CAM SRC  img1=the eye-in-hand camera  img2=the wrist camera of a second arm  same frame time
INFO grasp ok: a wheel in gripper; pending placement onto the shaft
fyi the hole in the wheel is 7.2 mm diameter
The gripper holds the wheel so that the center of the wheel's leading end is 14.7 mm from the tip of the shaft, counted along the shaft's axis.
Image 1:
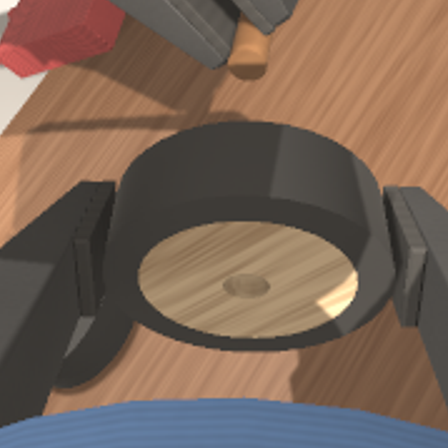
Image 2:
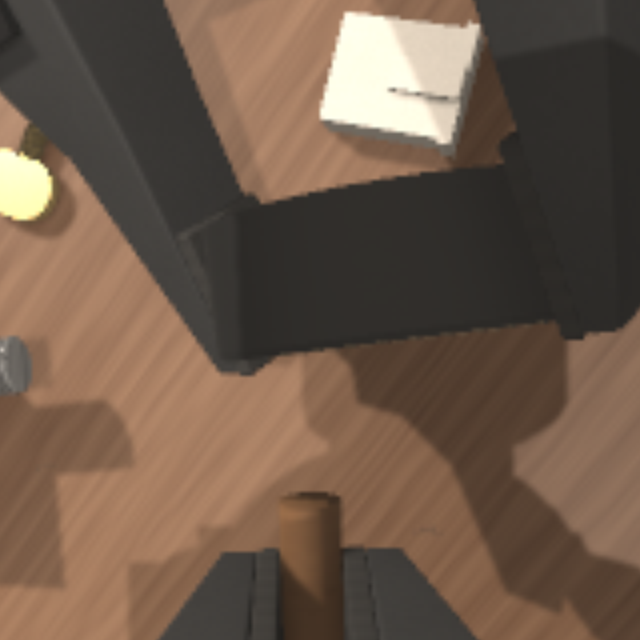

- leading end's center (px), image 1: [247, 210]
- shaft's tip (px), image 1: [247, 66]
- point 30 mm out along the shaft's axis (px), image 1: [215, 206]
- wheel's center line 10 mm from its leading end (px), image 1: [246, 260]
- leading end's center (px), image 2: [410, 339]
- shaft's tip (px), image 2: [309, 499]
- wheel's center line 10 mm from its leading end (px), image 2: [401, 251]
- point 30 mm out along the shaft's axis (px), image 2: [300, 199]
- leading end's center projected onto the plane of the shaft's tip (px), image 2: [411, 465]
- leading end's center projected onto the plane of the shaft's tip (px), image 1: [258, 148]
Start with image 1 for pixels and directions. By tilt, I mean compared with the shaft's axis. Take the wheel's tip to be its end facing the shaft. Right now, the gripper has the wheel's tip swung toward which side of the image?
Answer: Left
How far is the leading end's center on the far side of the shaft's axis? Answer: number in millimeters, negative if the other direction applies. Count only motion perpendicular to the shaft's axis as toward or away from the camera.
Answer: 19
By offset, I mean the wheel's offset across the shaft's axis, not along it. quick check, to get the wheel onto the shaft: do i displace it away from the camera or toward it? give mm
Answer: toward the camera, 19 mm
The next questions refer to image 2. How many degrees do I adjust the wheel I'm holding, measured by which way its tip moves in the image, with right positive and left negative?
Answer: -5°
